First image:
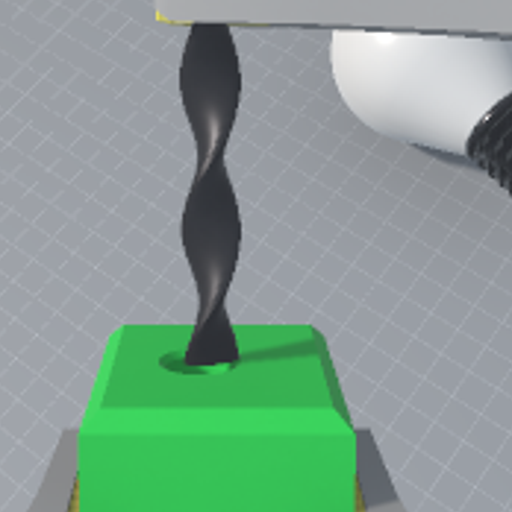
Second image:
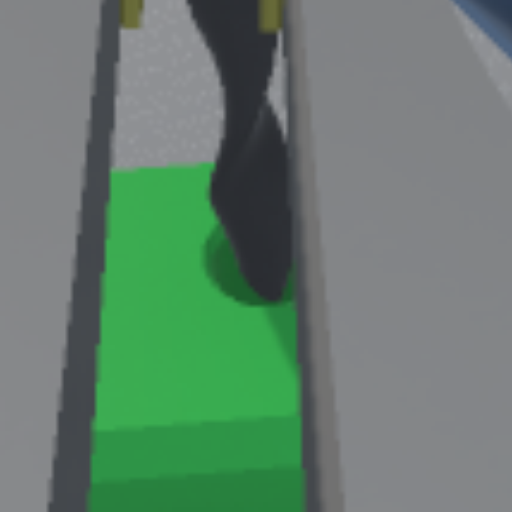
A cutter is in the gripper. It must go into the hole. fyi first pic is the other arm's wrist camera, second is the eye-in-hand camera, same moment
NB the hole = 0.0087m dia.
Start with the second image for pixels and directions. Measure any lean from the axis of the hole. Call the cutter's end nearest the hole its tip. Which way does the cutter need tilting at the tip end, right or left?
Left
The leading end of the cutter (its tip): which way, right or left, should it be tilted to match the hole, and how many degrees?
Left, 2.9°
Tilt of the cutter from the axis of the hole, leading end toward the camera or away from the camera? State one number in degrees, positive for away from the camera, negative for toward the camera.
-0.1
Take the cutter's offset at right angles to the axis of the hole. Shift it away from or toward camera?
Away
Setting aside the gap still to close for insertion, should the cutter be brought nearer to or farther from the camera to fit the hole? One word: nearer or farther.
farther
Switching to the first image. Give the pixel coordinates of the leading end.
(211, 360)
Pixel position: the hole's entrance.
(199, 361)
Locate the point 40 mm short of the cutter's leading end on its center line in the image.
(209, 37)
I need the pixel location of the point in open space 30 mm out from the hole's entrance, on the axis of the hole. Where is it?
(199, 121)
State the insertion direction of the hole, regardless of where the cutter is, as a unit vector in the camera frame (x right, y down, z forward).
[0.00, 0.99, 0.15]
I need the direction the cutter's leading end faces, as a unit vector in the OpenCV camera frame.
[0.00, 0.98, 0.20]
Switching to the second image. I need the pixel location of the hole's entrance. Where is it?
(263, 255)
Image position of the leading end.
(260, 268)
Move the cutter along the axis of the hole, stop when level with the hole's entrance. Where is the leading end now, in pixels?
(260, 270)
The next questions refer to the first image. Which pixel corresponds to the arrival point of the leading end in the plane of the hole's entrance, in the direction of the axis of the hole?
(211, 362)
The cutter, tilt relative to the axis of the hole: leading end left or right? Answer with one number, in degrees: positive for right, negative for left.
0.3
